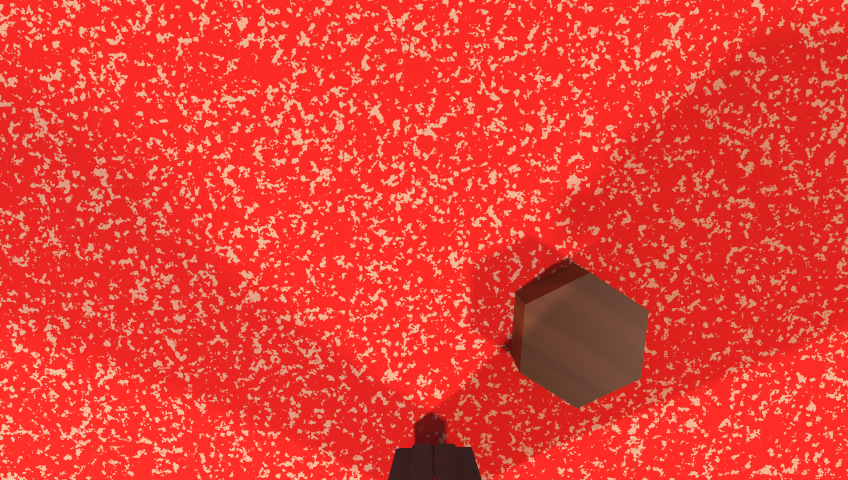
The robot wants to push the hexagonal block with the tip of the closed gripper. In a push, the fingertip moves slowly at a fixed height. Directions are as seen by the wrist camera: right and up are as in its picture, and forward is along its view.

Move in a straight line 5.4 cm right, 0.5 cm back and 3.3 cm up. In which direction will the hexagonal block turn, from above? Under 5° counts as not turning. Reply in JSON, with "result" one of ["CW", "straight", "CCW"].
{"result": "CCW"}
